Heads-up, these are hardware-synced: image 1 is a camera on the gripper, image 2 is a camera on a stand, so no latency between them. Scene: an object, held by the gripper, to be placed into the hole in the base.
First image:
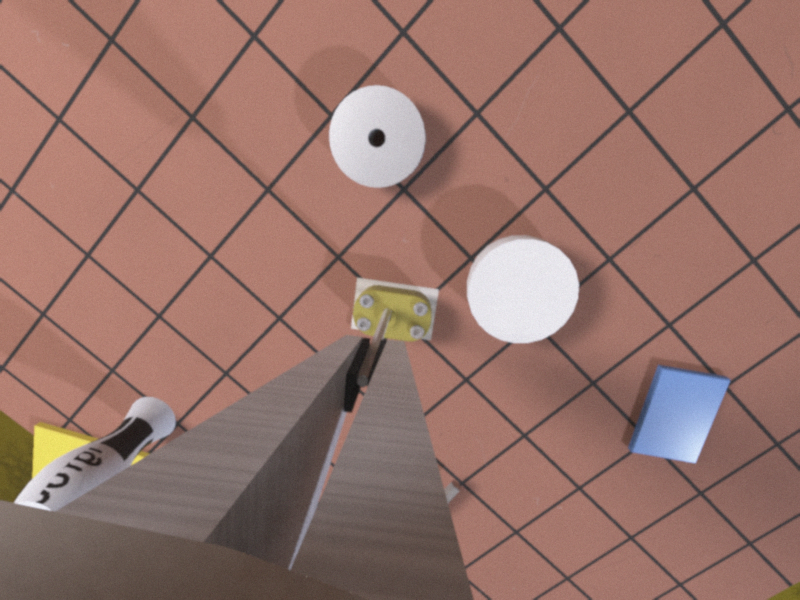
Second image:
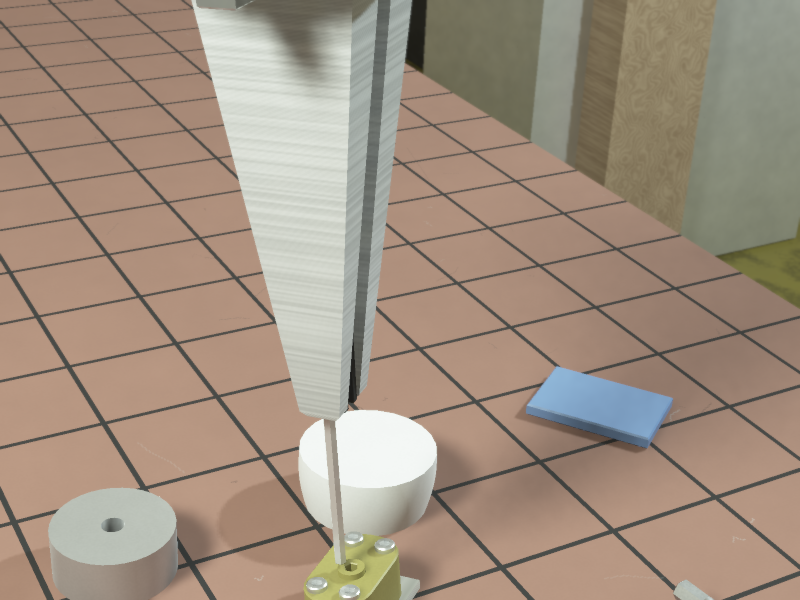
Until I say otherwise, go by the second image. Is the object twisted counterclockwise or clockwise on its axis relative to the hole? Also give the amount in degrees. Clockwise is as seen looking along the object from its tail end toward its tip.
Can't tell exactly from this view: probably between 6° clockwise and 23° counterclockwise. I'd look again from closer, or from another side.
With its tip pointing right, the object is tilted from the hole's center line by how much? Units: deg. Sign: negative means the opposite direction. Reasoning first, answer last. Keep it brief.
Tip at (340, 561)
30 mm back along its center line: (333, 475)
If it were straight, that would be at (332, 475)
The difference has a component of 1.2 px right
At about 3.53 px/mm, that's 1.2 / 3.53 = 0.3 mm
Its tail end leans asin(0.3 / 30) = 1° that way, so its tip points left
Answer: -1
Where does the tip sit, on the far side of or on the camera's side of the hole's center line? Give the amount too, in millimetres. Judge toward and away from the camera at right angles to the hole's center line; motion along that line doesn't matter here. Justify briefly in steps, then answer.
The second image: tip at (340, 561), hole at (351, 566)
The first image: tip at (387, 311), hole at (387, 318)
Let g be the gap along the axis, d the offset away from the second image's camera, and s the offset to the right in the second image
s ≈ -2.9 mm
In the second image it looks 1.8 mm out along the axis: 0.81 g + 0.59 d = 1.8
In the first image it looks -2.8 mm out along the axis: 0.24 g - 0.64 d + 0.73 s = -2.8
Solving: g = 1.1 mm, d = 1.5 mm
Answer: Far side, 1.5 mm
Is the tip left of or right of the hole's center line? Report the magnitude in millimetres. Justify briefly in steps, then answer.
Tip at (340, 561), hole at (351, 566)
Gap along the axis ≈ 1.1 mm
Pushed straight in, it lands at (340, 564)
Its miss has a component of 9.9 px left
Scale that way ≈ 3.41 px/mm
Offset = 9.9 / 3.41 = 2.9 mm
Answer: Left, 2.9 mm
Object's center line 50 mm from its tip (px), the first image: (375, 345)
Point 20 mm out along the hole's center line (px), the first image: (382, 329)
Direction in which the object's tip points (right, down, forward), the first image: [0.05, -0.20, 0.98]
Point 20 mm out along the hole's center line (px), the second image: (345, 509)
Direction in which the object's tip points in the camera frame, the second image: [0.05, 0.90, 0.43]
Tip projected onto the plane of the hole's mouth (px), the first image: (387, 311)
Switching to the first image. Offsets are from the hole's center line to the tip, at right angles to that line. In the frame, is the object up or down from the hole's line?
It's up from the line in the frame.
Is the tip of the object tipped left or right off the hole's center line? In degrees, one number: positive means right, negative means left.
0
